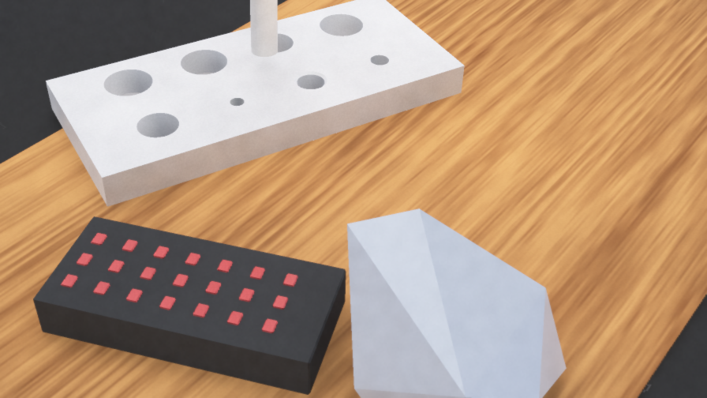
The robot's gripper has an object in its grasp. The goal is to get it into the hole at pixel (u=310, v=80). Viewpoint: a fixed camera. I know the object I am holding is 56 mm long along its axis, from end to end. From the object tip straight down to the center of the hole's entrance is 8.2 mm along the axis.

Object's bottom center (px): x=264, y=51
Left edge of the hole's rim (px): x=296, y=80
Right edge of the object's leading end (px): x=277, y=51
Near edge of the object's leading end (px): x=264, y=56
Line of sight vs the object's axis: 64.3 deg
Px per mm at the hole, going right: 2.2
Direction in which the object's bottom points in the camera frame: [-0.04, 0.82, 0.57]
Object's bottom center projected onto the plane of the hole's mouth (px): x=265, y=66
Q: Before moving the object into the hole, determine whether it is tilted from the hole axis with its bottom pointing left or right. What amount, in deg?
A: 1.3 deg left
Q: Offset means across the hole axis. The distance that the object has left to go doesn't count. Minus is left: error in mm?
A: -20.5 mm
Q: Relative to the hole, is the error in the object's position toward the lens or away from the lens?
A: Away from the lens
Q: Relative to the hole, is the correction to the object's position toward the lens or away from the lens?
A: Toward the lens
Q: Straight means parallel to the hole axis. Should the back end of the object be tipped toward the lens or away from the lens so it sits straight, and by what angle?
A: Toward the lens, 5.9°
